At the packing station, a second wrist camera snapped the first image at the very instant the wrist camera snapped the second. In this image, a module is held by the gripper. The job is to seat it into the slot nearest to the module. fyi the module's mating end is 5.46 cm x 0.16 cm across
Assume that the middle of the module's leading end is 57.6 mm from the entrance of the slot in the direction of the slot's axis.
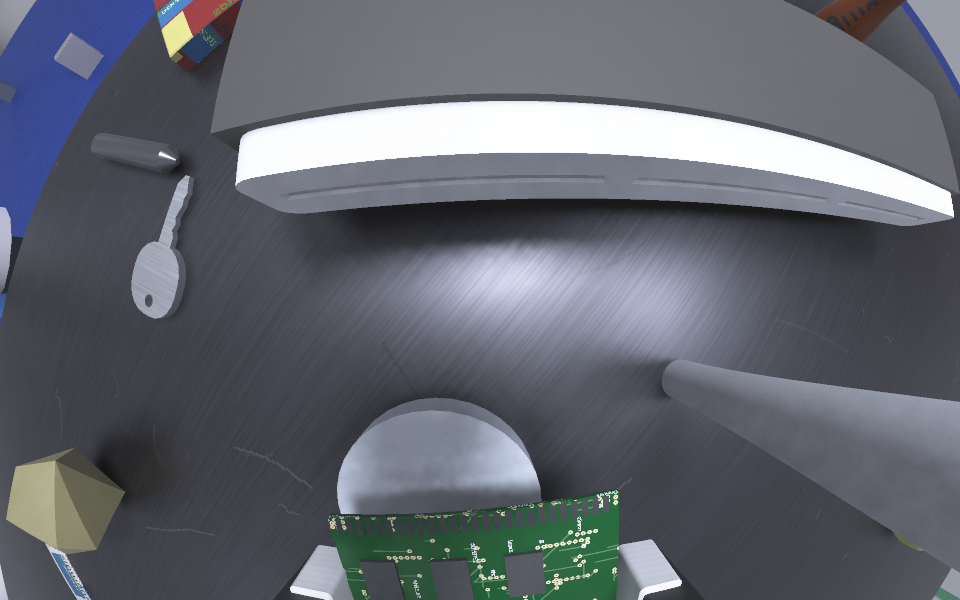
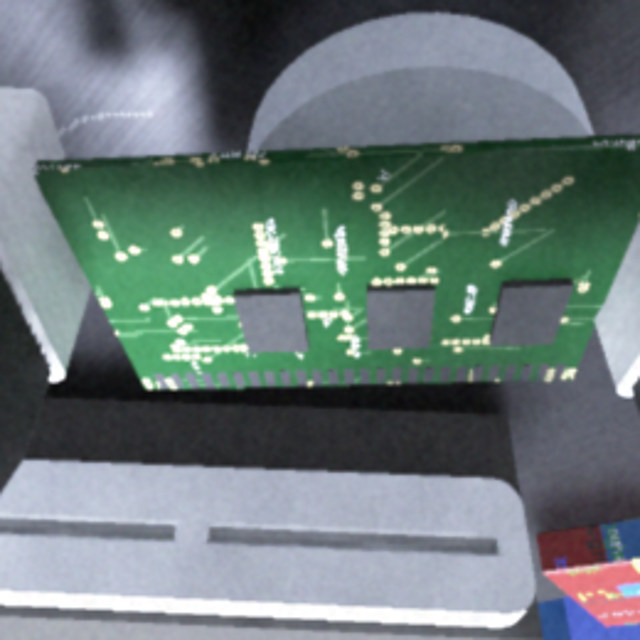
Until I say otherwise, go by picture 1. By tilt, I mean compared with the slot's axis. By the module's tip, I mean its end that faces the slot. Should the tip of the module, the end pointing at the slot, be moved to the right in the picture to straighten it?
Yes

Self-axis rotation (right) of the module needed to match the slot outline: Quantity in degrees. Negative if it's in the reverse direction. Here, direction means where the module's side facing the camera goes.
2

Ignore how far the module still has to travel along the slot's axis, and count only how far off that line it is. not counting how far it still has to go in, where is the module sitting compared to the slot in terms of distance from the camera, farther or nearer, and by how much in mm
farther, 0.8 mm

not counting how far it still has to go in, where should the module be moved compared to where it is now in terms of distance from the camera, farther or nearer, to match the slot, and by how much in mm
nearer, 0.8 mm

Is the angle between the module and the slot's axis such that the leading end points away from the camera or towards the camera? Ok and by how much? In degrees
away, 1°

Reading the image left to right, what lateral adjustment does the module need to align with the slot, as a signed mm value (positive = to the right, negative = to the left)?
-1.8 mm

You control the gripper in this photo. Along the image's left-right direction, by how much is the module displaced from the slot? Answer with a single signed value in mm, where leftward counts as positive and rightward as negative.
-1.8 mm
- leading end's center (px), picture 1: [470, 511]
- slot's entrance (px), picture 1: [442, 181]
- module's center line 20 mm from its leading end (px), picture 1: [482, 590]
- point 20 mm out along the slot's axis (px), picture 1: [446, 303]
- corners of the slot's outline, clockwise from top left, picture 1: [282, 194], [608, 176], [602, 181], [289, 199]
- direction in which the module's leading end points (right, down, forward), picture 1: [-0.12, -0.99, 0.02]
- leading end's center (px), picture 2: [355, 379]
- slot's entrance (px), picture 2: [352, 539]
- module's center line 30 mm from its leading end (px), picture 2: [346, 221]
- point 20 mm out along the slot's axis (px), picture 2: [356, 499]
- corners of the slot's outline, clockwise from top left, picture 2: [208, 525], [497, 537], [499, 553], [206, 540]
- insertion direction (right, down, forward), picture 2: [0.00, 0.67, 0.74]
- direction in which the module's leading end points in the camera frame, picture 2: [0.07, 0.65, 0.75]
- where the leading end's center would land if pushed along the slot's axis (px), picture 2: [343, 534]
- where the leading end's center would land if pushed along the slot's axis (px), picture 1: [452, 182]
